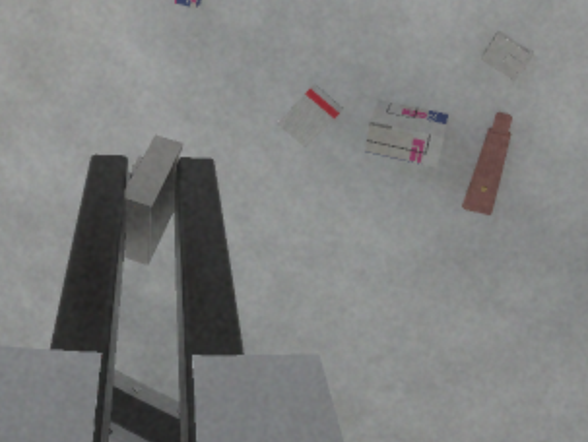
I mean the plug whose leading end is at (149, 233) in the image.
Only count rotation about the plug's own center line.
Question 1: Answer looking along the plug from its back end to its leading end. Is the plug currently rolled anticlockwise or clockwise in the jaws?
Clockwise

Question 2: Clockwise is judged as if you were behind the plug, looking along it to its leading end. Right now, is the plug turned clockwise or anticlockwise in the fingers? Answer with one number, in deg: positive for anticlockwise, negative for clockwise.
-20

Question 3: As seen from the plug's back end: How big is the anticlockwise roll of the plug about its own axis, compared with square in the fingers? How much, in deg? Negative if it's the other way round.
-20

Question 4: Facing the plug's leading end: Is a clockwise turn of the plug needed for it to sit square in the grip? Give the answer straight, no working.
Yes
